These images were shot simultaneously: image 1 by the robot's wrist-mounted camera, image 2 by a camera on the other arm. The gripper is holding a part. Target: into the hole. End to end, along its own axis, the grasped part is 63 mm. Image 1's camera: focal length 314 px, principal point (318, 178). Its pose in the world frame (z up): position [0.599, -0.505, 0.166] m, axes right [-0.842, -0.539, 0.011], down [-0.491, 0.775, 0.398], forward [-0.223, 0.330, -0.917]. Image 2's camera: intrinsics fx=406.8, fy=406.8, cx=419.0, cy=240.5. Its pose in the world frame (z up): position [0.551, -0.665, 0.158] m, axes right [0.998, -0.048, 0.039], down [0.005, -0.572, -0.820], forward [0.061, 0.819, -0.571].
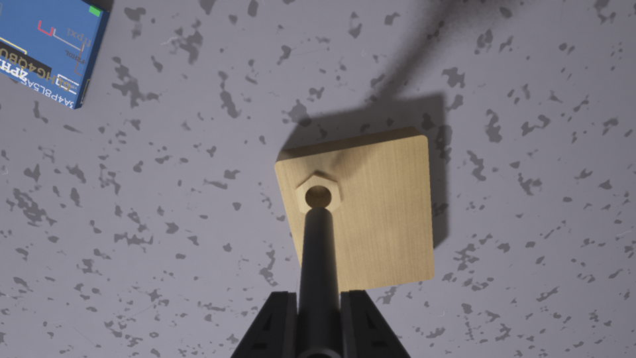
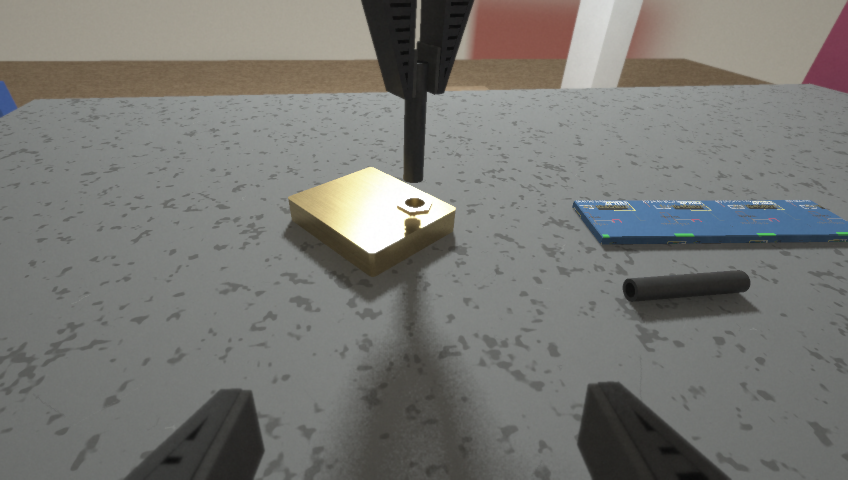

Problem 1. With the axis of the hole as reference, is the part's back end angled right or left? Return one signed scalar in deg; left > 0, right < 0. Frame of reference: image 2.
0

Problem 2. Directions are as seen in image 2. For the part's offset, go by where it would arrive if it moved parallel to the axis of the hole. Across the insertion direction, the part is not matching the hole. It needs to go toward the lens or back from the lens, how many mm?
Toward the lens, 2 mm.
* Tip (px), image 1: (318, 219)
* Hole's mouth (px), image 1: (318, 197)
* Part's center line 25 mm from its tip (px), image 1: (318, 257)
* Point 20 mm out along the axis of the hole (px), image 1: (319, 220)
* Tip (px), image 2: (413, 178)
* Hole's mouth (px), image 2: (414, 202)
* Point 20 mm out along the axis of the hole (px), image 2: (415, 172)
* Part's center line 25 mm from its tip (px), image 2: (414, 137)
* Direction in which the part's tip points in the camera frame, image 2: [-0.04, 0.83, 0.55]
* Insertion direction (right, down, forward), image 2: [-0.04, 0.82, 0.57]
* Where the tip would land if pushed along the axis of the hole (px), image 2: (412, 200)
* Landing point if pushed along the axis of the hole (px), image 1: (318, 202)

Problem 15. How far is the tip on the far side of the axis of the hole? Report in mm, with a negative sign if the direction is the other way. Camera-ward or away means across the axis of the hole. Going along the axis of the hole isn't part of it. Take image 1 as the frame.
+3

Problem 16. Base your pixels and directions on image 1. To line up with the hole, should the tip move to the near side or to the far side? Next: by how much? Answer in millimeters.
3 mm to the near side

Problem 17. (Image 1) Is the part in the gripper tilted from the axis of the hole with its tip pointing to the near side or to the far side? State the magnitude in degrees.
1 degree to the near side
